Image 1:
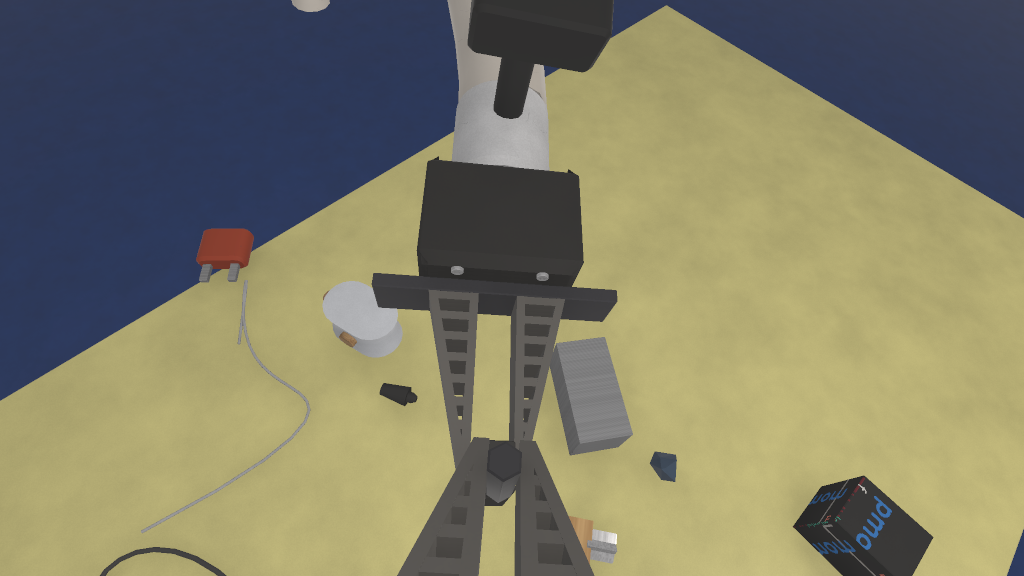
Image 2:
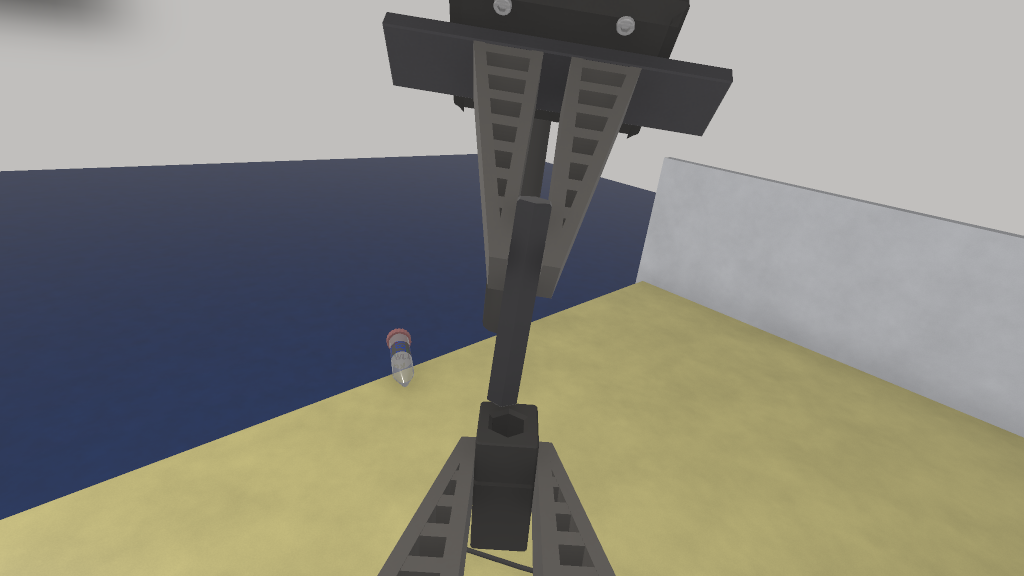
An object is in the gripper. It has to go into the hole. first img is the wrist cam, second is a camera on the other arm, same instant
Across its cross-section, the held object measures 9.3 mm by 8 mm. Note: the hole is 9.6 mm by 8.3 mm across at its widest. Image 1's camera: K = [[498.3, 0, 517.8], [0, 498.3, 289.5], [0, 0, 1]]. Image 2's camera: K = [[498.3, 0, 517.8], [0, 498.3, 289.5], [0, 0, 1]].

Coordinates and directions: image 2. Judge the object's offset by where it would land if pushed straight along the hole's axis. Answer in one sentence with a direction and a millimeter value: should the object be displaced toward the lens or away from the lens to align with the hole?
It should be displaced 7.4 mm toward the lens.
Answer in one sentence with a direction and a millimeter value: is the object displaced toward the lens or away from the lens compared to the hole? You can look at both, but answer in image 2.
It is displaced 7.4 mm away from the lens.
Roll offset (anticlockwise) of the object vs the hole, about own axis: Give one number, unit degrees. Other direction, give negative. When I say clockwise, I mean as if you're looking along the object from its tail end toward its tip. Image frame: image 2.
-3
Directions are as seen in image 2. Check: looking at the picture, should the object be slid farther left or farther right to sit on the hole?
Farther right
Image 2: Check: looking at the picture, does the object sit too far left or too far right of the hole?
Too far left
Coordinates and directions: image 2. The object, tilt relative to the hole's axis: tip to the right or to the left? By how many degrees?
4° left
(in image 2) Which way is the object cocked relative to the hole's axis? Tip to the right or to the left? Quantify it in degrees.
4° left
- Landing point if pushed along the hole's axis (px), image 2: (501, 404)
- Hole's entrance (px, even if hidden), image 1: (493, 465)
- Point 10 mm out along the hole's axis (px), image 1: (495, 459)
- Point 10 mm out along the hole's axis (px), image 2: (511, 390)
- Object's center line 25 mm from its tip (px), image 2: (515, 315)
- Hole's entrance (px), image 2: (508, 422)
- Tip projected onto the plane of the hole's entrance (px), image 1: (498, 488)
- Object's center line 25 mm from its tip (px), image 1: (501, 477)
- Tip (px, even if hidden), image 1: (499, 488)
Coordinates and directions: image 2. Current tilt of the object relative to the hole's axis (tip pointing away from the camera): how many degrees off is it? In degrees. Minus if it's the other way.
-2
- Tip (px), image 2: (502, 398)
